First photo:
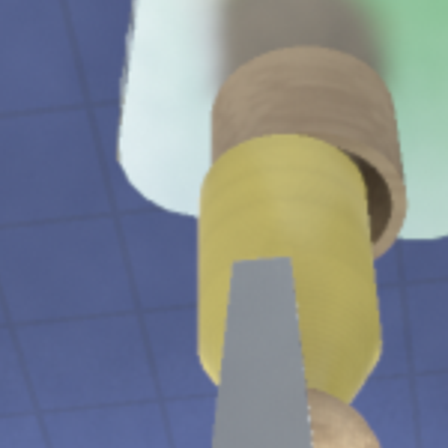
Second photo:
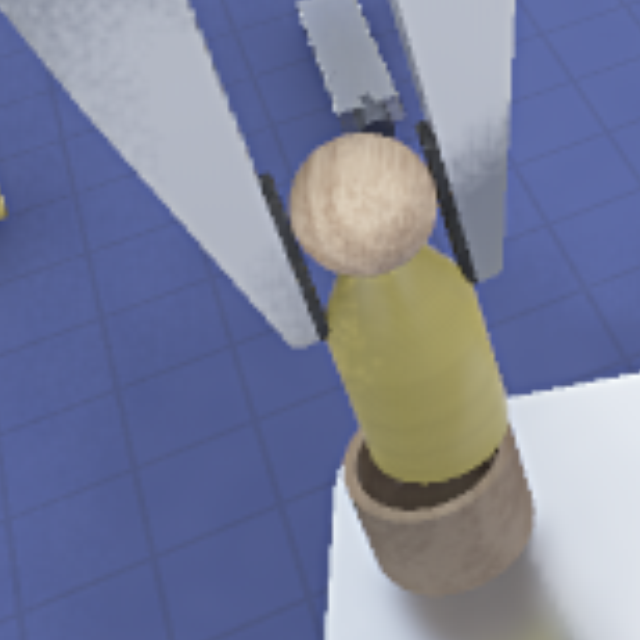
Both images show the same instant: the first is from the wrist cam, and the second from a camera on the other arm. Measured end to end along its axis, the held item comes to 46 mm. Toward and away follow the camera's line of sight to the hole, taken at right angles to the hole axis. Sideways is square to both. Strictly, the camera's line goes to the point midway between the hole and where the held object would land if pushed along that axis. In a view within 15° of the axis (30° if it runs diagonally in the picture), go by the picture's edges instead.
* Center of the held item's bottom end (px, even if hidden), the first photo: (282, 196)
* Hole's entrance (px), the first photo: (308, 209)
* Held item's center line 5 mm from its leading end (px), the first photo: (283, 227)
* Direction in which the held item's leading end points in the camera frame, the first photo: [0.00, -0.65, 0.76]
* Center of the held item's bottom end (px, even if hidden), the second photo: (440, 428)
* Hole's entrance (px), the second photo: (428, 451)
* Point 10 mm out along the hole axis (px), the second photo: (409, 397)
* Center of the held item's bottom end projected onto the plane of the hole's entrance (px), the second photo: (440, 429)
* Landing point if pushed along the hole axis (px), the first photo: (282, 195)

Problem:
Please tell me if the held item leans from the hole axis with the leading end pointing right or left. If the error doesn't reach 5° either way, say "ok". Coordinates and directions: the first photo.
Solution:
ok

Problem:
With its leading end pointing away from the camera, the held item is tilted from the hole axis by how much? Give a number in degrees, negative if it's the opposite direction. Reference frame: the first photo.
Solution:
0.0
